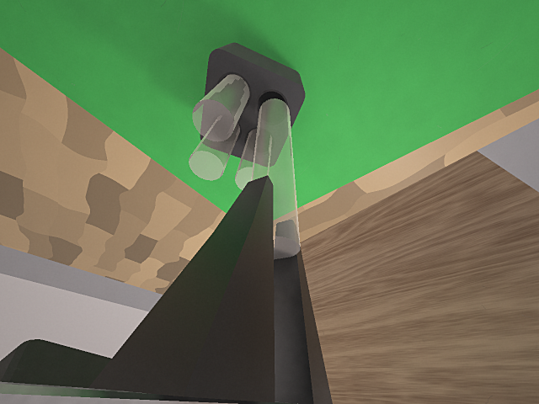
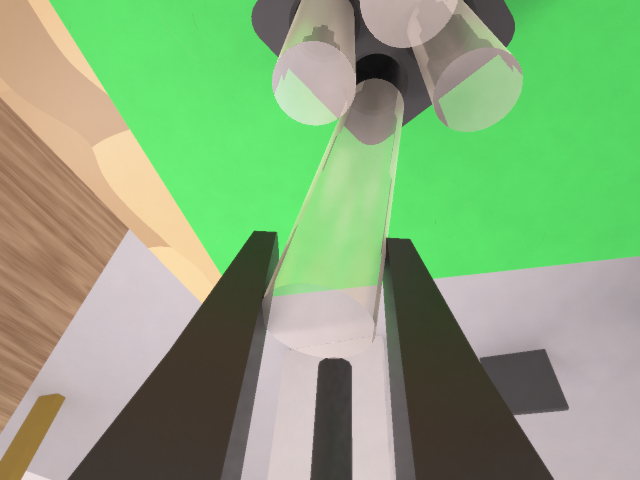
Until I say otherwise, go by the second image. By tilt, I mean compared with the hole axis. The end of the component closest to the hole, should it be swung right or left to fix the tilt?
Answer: It should be swung left.
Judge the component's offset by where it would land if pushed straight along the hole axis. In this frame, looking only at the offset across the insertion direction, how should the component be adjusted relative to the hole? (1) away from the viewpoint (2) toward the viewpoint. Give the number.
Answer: 2
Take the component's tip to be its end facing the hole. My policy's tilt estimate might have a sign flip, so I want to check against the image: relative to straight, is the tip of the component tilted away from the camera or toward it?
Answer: The tip is tilted away from the camera.
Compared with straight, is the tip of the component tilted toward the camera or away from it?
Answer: The tip is tilted 4° away from the camera.
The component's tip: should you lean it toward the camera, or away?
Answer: toward
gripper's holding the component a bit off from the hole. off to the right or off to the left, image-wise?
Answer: to the left
